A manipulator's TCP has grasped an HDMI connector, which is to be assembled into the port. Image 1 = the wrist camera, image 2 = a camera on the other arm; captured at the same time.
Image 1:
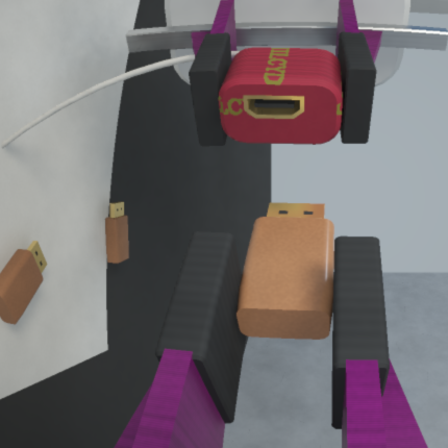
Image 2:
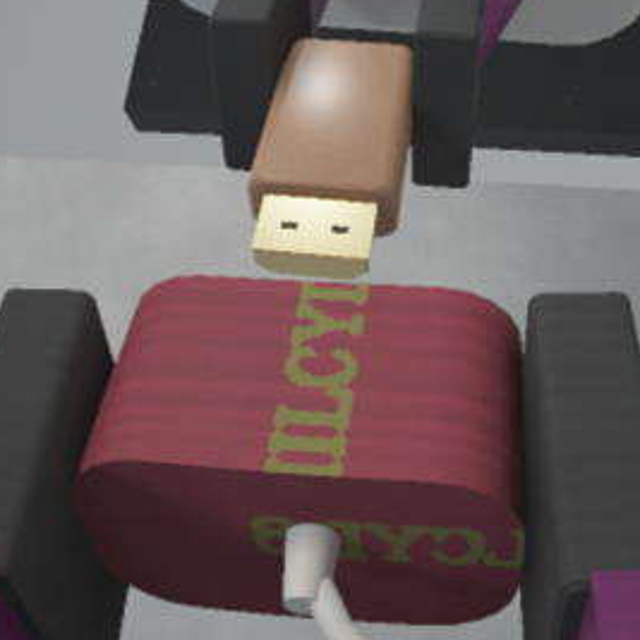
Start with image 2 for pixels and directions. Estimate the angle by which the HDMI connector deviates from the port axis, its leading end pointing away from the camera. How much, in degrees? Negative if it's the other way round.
+9
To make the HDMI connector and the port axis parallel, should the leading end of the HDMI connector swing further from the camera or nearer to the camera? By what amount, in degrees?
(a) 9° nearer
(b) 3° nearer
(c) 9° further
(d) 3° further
a
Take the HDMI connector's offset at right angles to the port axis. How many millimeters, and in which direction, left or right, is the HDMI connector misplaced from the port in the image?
4.8 mm, left
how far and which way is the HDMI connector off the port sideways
4.8 mm left
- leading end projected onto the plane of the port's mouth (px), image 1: [301, 149]
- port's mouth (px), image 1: [273, 107]
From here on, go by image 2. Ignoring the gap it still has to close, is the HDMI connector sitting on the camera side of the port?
No
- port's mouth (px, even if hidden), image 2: [344, 340]
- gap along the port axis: 25.4 mm
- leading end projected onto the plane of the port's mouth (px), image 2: [275, 433]
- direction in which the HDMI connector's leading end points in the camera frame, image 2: [-0.06, 0.73, -0.68]
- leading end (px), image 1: [297, 209]
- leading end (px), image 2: [310, 266]
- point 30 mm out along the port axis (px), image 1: [261, 177]
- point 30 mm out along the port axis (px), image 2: [376, 146]
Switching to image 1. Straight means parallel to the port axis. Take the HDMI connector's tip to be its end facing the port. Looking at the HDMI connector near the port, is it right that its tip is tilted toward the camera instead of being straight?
No
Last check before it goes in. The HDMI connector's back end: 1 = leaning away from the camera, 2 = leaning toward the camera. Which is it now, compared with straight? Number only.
2
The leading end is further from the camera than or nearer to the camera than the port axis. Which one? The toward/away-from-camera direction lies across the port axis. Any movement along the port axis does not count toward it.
further
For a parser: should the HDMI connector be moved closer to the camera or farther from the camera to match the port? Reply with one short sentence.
It should be moved closer to the camera.
